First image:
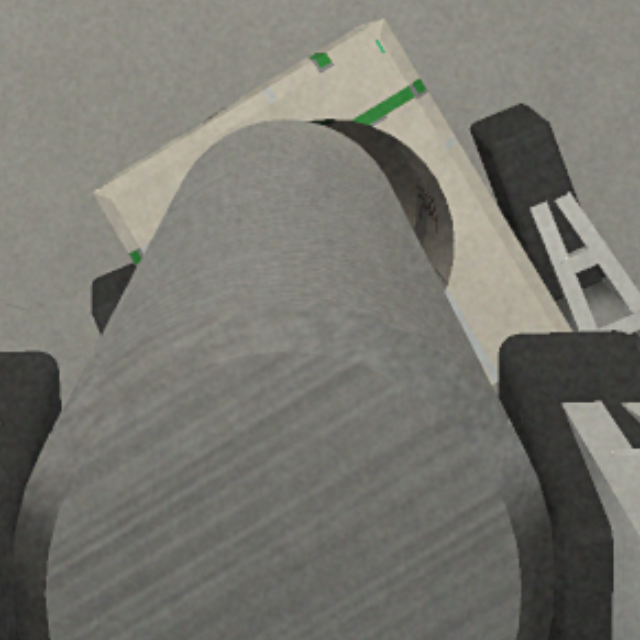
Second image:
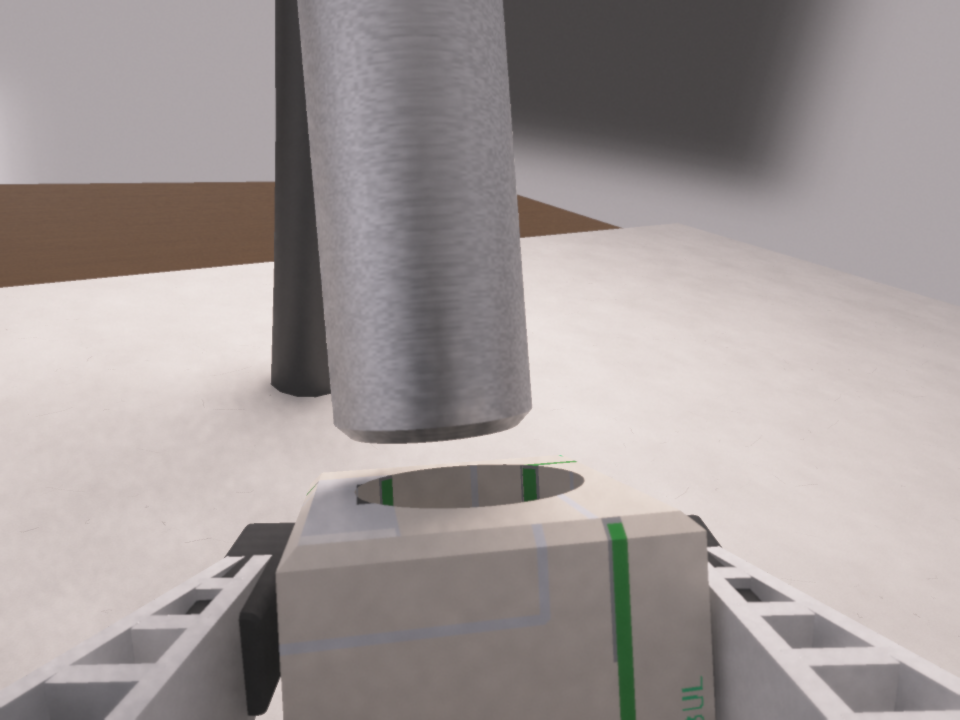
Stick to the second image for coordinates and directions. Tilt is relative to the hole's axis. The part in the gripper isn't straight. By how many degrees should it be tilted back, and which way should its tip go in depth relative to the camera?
2.2°, tip toward the camera
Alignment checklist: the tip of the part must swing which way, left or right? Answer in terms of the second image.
left
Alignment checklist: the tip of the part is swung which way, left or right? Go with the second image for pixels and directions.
right
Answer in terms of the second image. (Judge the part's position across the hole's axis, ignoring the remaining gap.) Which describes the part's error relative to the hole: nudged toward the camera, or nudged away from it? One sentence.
It's nudged away from the camera.
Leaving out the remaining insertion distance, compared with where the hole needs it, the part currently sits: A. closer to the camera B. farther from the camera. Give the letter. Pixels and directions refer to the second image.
B
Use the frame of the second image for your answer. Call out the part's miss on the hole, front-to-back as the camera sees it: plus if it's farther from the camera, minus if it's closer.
+4.1 mm
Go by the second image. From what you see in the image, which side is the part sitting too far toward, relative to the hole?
The left
